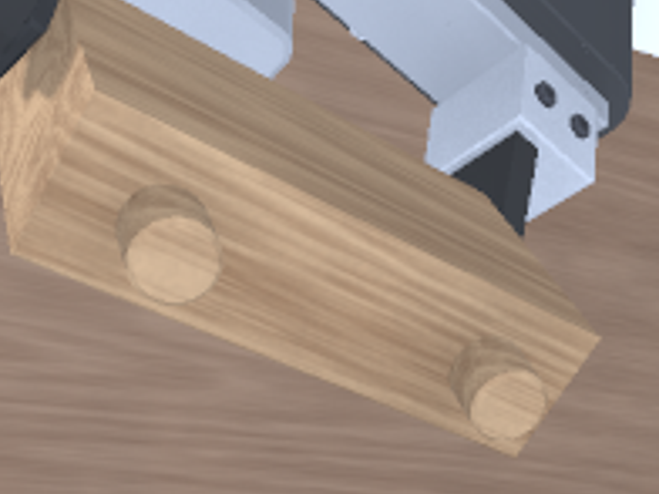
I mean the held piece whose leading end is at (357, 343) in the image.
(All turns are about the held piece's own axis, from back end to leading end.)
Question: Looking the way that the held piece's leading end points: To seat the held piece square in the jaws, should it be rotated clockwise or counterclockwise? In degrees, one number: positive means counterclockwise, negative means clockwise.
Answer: 10
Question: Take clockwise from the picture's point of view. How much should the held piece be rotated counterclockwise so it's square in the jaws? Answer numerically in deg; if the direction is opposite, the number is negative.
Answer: -10
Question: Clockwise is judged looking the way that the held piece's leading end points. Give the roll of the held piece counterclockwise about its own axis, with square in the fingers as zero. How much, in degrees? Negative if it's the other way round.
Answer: -10
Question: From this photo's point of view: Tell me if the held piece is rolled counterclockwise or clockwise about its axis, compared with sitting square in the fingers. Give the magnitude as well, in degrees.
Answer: counterclockwise, 10 degrees
